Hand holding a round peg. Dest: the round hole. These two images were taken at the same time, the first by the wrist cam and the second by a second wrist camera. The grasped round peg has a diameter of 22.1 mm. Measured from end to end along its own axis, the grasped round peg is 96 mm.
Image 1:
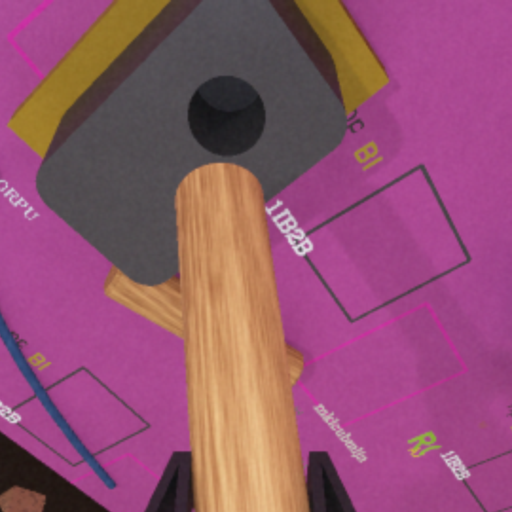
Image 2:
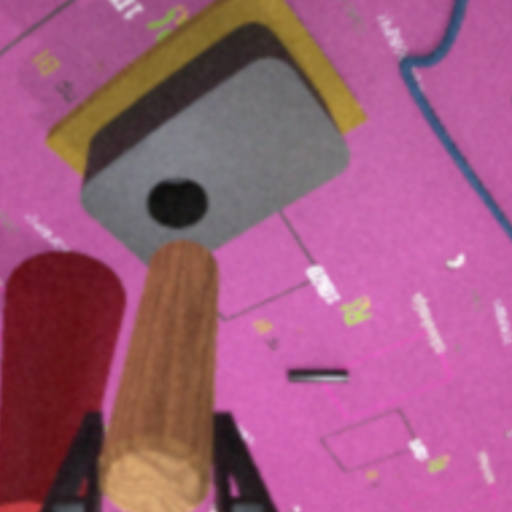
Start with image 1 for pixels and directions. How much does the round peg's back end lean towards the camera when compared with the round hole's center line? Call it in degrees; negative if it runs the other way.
-13.1
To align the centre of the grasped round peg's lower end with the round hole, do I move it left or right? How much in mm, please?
0.9 mm right
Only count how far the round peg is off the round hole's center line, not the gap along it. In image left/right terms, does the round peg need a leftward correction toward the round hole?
No
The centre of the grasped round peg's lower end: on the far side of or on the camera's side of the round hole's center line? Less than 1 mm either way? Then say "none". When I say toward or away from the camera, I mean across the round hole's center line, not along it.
far side
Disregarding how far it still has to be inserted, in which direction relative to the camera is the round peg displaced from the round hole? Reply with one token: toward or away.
away
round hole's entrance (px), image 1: (226, 117)
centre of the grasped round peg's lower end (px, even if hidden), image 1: (218, 194)
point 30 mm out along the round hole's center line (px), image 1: (224, 164)
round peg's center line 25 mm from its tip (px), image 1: (226, 268)
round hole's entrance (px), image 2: (177, 203)
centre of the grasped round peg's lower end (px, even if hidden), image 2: (184, 270)
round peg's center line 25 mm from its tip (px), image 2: (178, 308)
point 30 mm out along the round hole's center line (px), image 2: (179, 253)
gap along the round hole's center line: 41.8 mm
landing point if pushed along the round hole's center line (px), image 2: (180, 198)
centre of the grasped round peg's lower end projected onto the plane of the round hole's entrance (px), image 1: (223, 125)
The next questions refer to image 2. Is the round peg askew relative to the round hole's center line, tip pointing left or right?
right
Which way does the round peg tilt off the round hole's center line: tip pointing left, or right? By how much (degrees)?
4.6° right
